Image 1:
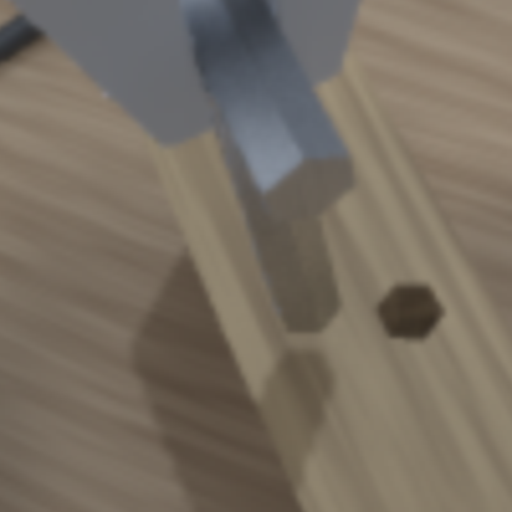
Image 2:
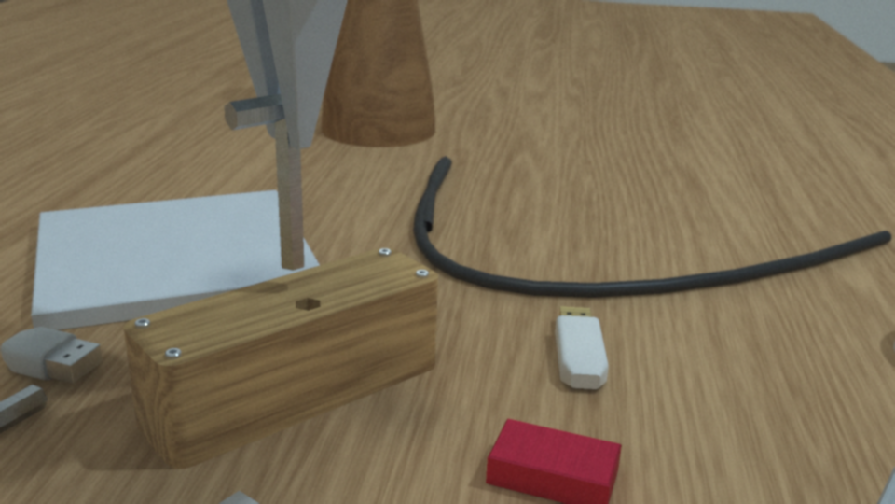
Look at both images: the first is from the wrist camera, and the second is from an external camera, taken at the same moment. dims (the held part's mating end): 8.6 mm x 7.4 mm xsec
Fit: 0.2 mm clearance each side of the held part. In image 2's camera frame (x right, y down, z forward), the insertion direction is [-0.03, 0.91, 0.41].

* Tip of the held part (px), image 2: [292, 265]
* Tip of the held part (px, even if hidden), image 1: [307, 307]
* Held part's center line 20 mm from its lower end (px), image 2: [290, 208]
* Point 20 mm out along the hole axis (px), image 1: [398, 232]
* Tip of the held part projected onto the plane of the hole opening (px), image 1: [317, 336]
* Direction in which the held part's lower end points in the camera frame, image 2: [-0.03, 0.91, 0.41]
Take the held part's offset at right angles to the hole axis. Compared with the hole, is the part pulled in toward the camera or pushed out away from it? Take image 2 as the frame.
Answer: Pushed out
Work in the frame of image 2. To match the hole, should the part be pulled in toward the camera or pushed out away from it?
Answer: Pulled in
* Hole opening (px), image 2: [307, 304]
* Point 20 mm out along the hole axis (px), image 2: [305, 247]
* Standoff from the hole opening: 8.4 mm
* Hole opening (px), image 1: [409, 311]
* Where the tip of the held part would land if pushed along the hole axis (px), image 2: [293, 288]
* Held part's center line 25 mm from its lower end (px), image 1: [275, 198]
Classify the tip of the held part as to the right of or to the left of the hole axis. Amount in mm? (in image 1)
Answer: 12.2 mm left
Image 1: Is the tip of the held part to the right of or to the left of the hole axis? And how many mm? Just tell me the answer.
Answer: 12.2 mm left
